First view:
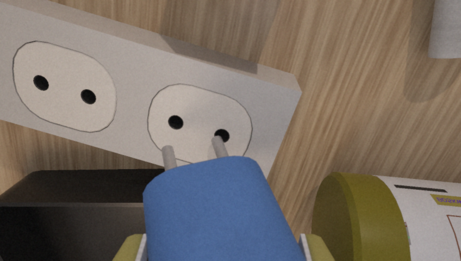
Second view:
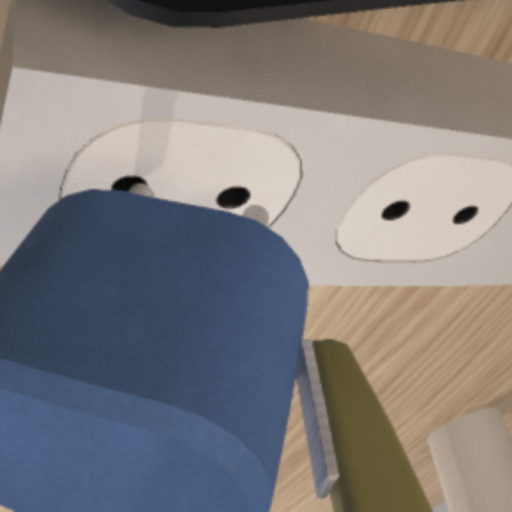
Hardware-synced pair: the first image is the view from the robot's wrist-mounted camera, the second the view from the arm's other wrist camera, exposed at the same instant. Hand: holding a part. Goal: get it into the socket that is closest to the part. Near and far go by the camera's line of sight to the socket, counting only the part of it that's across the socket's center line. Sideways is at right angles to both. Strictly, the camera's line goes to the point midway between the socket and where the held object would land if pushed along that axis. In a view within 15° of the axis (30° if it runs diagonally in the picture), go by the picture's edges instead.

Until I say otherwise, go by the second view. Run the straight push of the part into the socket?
Not yet. Tilt the part's tail end 19° right and 23° farther from the camera, pivoting on its leading end. Roll it 15° clockwise, as seen from its tail end. Shift the part 2.3 mm left and 3.2 mm farther from the camera. Then guide it straight in.

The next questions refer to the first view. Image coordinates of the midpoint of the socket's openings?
(198, 129)

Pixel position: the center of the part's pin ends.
(192, 143)

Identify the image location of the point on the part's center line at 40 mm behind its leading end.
(220, 241)

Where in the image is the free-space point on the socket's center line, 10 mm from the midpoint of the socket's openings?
(193, 140)

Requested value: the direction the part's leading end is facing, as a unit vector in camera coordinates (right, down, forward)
[-0.30, -0.66, 0.69]

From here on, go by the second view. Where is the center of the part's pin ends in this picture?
(198, 204)

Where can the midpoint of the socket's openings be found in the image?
(182, 193)

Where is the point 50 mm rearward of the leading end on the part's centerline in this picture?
(95, 434)

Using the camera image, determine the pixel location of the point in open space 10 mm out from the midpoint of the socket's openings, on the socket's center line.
(191, 239)

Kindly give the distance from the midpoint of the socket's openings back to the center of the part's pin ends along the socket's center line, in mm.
5.6 mm

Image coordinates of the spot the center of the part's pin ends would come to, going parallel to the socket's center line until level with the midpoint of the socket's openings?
(193, 178)

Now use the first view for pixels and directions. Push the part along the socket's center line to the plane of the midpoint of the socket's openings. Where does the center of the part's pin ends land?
(195, 137)
